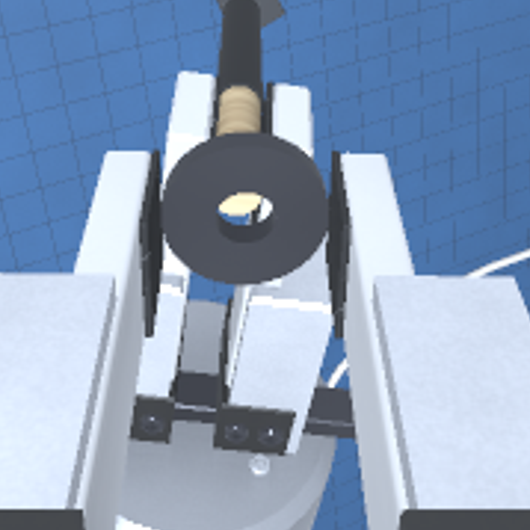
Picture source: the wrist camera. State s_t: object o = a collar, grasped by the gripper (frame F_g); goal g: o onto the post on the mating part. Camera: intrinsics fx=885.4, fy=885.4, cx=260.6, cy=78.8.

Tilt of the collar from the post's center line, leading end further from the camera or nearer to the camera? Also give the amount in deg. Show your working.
If it were straight, the collar would be seen about 29° from end-on
It's seen about 35° from end-on
Its rear end leans 35 - 29 = 6° further from the camera, so its leading end points nearer to the camera
Final answer: Nearer, 6°
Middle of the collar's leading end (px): (244, 201)
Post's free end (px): (236, 192)
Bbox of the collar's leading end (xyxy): [162, 130, 325, 266]
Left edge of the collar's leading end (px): (162, 202)
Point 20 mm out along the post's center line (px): (234, 255)
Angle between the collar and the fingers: 3°
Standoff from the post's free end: 1.6 mm
